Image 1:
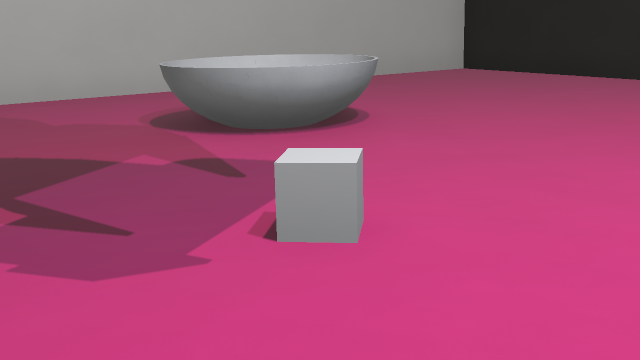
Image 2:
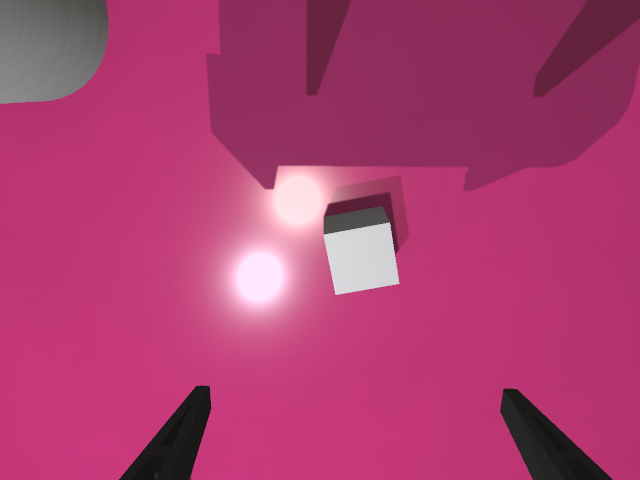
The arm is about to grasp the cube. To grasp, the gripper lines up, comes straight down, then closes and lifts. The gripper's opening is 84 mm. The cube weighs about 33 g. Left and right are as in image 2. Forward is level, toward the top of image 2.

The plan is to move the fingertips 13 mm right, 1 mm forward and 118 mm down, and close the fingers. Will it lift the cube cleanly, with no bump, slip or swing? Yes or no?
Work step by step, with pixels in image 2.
Open fingertips: [285, 254] and [445, 255]
Their height above the table: 23 mm
Way in: clear.
The fingers overlap it by 10 mm from their tips.
Width at the pads: 34 mm
Once gripped, the pads press on it about 10° from head-on.
Weight: about 33 g
Center of mass: [359, 248], 1 mm horizontally from the middle of where it's gripped
The pads can hold that.
Answer: Yes

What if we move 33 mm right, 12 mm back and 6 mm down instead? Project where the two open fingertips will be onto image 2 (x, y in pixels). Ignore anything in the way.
[324, 417] and [597, 420]

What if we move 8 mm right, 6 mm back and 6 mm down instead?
[243, 401] and [519, 403]
